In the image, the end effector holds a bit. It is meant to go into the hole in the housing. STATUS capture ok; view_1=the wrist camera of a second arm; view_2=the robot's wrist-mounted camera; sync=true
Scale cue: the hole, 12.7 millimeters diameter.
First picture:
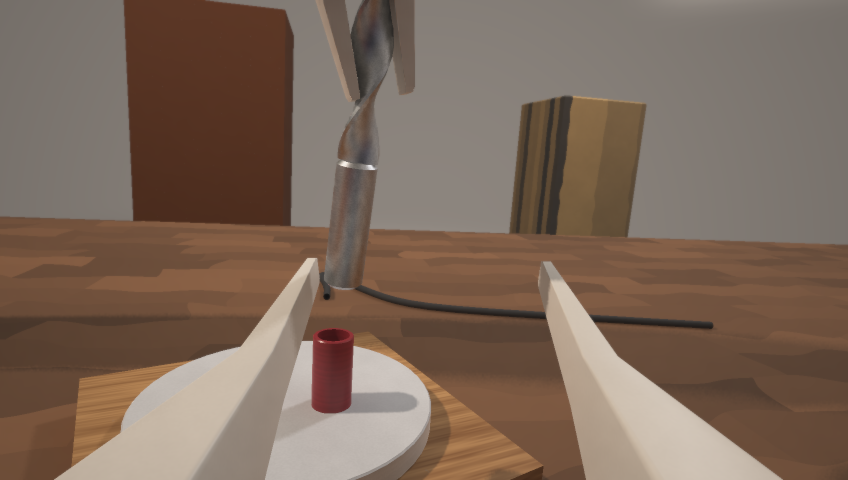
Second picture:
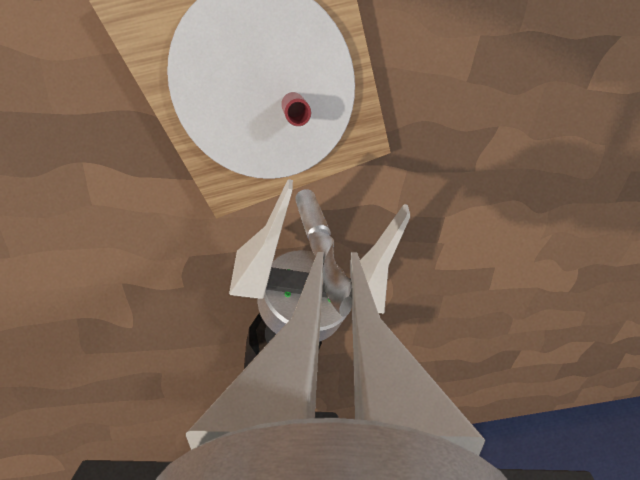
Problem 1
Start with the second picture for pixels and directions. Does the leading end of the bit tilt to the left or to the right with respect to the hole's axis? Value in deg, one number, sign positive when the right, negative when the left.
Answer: -0.8
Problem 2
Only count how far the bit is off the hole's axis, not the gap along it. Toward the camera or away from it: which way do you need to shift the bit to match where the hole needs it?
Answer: Toward
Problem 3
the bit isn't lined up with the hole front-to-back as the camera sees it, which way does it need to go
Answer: forward, toward the camera
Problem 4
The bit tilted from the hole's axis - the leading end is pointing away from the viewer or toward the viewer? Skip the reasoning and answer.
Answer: Toward
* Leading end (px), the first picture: (342, 283)
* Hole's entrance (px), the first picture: (333, 335)
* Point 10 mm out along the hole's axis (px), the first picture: (334, 311)
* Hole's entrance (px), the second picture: (298, 112)
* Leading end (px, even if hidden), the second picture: (304, 197)
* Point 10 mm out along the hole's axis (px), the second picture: (300, 116)
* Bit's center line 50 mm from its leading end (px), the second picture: (325, 252)
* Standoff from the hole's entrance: 32.9 mm
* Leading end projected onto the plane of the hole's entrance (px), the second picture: (298, 177)
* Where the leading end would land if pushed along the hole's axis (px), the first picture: (339, 383)
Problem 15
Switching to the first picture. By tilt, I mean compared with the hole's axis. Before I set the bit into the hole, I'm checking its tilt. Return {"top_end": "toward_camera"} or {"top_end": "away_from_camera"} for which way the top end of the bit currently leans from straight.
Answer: {"top_end": "toward_camera"}
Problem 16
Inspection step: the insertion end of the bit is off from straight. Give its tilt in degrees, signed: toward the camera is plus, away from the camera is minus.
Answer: -7.4°
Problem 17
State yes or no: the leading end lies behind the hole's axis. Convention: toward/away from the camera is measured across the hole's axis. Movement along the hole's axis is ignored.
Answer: No
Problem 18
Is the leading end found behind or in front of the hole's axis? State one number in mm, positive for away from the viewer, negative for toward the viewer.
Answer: -40.6
